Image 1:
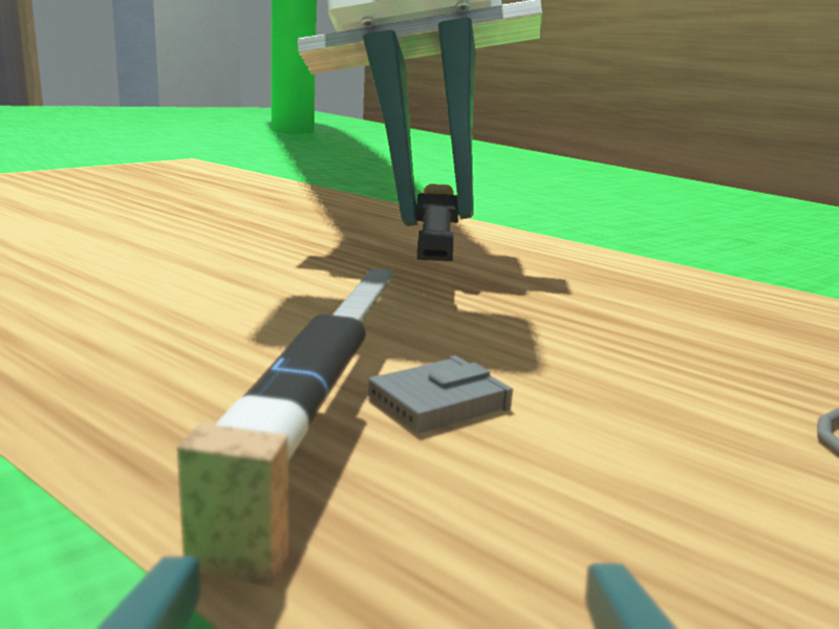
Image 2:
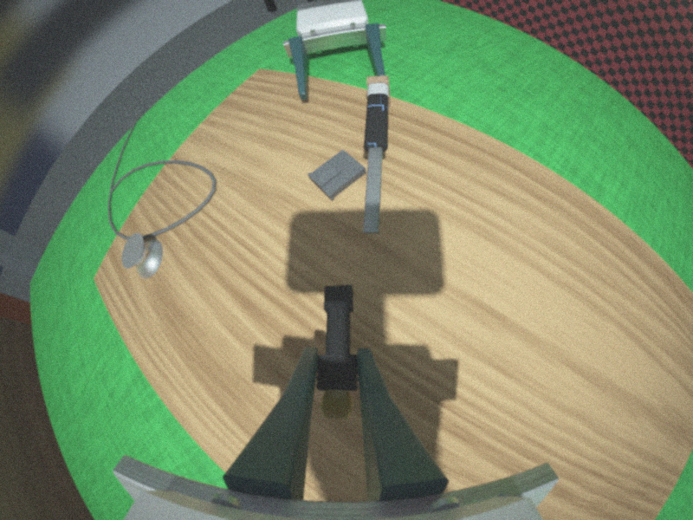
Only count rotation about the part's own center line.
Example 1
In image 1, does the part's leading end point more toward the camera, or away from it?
Toward
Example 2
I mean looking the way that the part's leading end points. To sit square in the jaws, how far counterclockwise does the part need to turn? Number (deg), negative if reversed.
-11
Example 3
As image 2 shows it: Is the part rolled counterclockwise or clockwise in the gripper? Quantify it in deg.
Counterclockwise, 11°
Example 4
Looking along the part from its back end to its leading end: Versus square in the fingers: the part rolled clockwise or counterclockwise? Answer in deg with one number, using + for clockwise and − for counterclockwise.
-11
